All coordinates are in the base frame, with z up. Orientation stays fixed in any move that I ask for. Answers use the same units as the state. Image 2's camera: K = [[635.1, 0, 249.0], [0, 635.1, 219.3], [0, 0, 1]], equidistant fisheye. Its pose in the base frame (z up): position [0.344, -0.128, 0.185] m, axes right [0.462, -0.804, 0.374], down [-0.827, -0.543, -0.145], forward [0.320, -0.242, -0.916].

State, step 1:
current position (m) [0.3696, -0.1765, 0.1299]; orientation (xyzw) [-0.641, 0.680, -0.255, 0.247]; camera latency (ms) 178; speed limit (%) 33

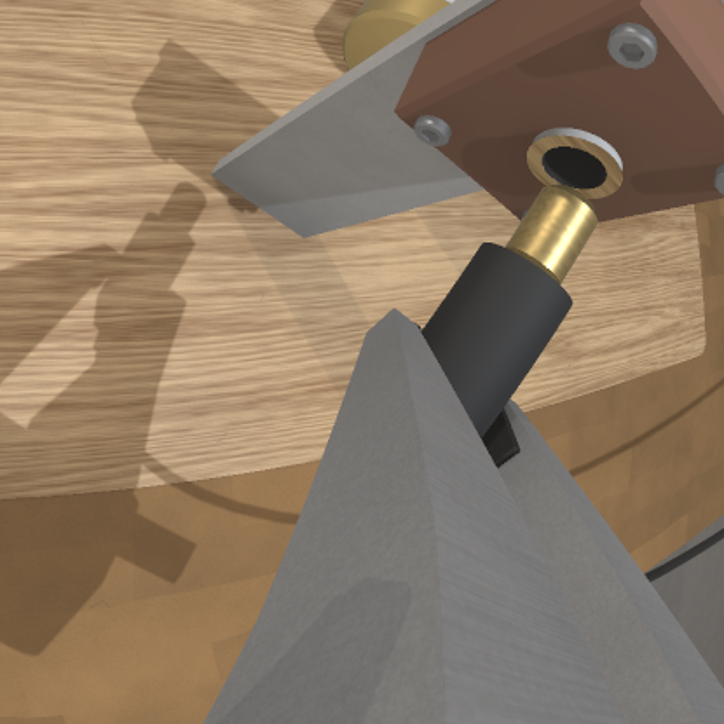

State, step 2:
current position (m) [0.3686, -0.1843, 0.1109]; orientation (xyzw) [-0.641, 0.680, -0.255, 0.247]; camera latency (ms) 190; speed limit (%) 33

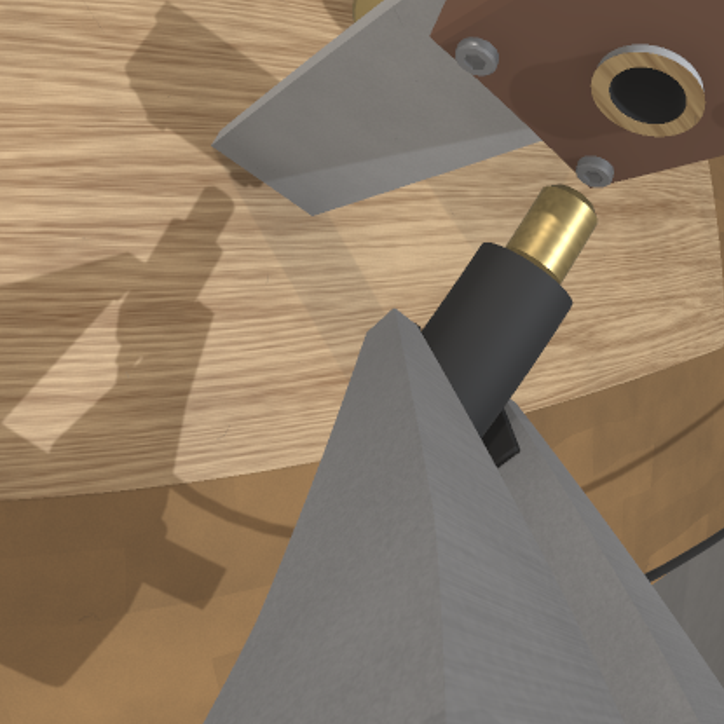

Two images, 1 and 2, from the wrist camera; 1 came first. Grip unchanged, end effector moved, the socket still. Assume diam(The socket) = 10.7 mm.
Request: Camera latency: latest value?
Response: 190 ms
